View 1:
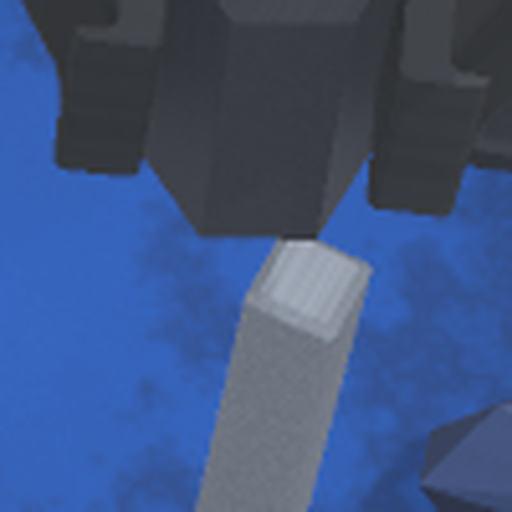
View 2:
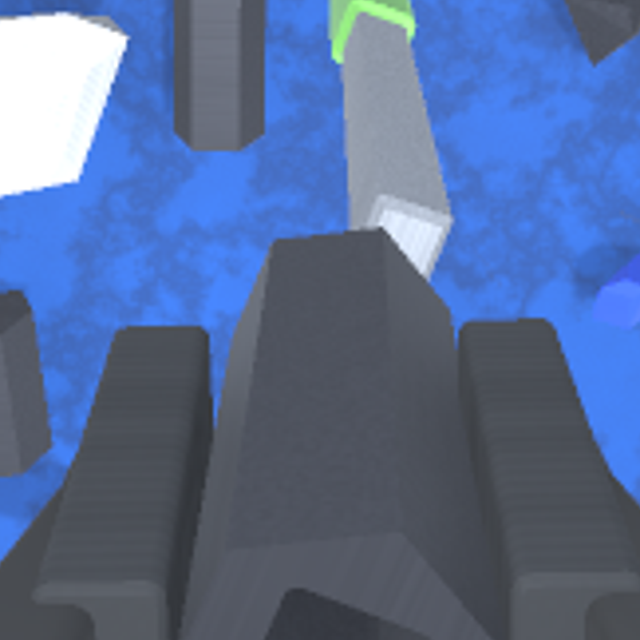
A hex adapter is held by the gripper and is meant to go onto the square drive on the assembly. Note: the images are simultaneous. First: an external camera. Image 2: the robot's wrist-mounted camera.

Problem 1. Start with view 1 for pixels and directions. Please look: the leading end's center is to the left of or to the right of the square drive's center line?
Left

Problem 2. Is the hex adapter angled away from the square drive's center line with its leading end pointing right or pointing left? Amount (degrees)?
Right, 2°

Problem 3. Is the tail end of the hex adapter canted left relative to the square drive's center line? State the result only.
Yes

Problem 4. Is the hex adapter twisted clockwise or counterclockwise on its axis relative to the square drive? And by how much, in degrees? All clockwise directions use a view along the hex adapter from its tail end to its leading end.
Clockwise, 2°

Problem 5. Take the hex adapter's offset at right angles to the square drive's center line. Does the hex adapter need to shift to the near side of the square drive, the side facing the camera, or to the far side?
near

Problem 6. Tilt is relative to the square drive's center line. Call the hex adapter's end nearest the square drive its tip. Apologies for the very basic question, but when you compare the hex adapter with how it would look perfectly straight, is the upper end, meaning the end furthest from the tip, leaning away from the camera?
Yes

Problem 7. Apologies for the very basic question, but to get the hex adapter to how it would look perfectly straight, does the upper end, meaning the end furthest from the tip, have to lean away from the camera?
No
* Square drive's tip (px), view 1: (309, 278)
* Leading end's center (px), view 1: (254, 153)
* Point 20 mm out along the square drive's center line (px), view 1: (333, 183)
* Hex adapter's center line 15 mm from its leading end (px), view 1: (267, 71)
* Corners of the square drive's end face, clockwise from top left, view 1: (291, 228), (364, 264), (328, 328), (255, 292)
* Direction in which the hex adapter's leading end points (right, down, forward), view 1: [0.01, 0.49, 0.87]
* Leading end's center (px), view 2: (341, 321)
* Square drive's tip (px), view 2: (402, 245)
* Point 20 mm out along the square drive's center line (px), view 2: (418, 354)
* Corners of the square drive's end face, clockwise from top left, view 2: (383, 205), (446, 226), (422, 284), (359, 263)
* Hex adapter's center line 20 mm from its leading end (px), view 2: (338, 462)
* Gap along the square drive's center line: 19 mm
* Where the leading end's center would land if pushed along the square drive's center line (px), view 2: (338, 224)
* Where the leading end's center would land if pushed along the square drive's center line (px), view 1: (234, 242)
